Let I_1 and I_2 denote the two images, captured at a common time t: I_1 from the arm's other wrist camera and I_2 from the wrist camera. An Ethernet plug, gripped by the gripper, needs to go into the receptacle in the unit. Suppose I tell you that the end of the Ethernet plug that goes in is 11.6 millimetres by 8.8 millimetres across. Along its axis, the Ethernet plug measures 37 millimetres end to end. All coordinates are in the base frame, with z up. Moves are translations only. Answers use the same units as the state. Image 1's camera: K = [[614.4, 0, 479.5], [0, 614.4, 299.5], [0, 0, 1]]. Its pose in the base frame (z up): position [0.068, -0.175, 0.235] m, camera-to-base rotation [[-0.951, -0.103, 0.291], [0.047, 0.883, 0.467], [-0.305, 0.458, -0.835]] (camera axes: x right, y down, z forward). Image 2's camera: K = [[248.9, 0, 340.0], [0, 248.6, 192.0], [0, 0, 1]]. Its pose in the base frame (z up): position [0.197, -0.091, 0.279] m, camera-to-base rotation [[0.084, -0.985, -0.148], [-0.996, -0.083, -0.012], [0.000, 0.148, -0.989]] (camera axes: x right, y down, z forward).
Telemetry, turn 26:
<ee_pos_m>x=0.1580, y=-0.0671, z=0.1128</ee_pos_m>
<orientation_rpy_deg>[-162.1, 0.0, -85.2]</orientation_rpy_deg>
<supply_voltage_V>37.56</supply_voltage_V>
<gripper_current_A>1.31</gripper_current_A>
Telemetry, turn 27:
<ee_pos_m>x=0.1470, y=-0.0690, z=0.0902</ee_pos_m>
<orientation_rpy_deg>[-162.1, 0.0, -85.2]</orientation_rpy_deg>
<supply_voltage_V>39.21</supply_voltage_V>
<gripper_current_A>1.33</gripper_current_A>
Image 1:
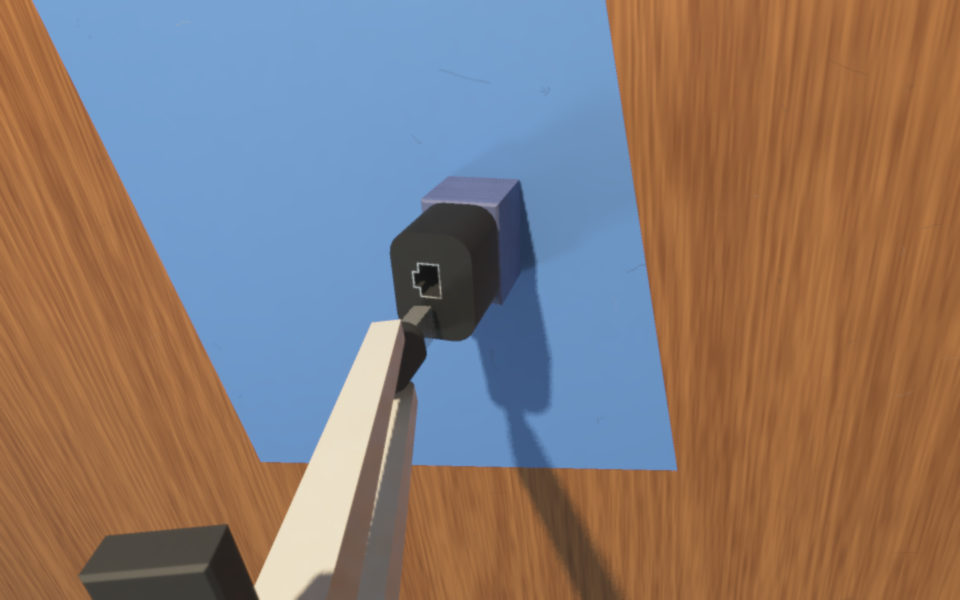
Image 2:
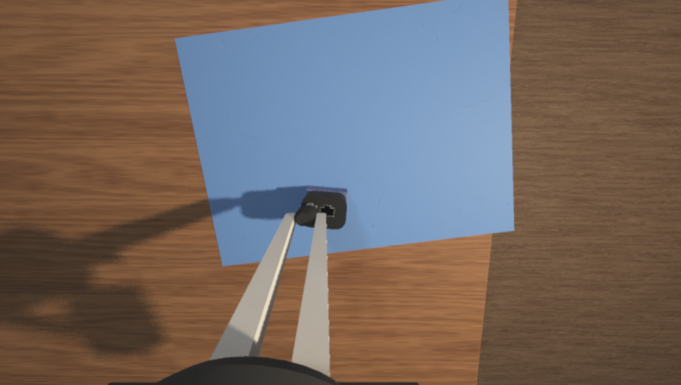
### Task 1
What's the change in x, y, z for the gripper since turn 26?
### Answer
x=-0.0110, y=-0.0019, z=-0.0226
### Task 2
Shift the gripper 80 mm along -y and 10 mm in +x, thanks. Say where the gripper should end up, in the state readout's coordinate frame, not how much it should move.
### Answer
x=0.1570, y=-0.1490, z=0.0902
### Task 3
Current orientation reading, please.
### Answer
[-162.1, 0.0, -85.2]
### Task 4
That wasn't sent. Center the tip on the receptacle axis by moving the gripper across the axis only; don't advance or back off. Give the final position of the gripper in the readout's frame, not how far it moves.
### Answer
x=0.1451, y=-0.0835, z=0.0902
